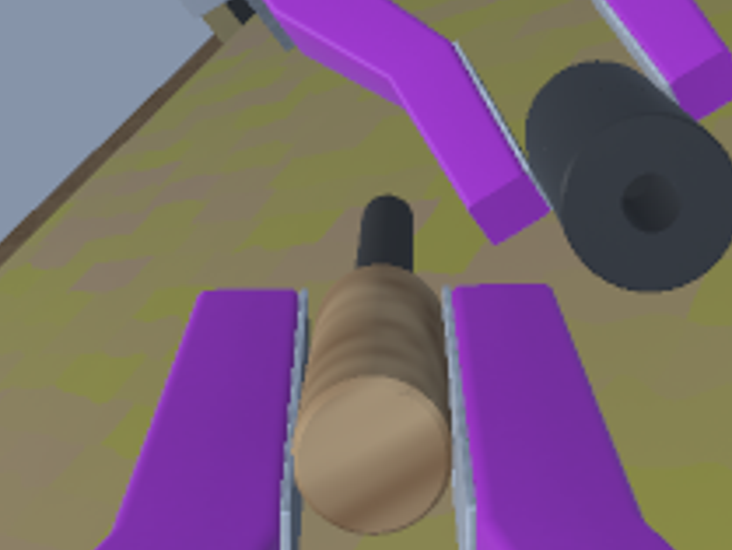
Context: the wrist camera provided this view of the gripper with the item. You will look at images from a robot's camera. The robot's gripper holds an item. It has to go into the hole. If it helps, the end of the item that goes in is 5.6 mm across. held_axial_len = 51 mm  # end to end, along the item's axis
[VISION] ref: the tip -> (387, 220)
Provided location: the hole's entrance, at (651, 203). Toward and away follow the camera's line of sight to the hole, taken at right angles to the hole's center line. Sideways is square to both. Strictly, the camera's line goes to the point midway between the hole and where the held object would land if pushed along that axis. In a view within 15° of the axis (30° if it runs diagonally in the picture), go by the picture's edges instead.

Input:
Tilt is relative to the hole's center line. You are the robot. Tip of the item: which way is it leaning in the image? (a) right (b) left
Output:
a

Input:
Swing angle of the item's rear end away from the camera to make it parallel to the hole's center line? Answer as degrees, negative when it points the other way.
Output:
-0.3

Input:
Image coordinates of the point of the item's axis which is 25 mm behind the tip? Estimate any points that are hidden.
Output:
(381, 310)

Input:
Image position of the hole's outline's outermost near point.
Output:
(640, 175)

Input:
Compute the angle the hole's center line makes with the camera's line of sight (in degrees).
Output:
19.9°

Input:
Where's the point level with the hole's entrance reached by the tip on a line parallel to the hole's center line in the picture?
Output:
(387, 218)
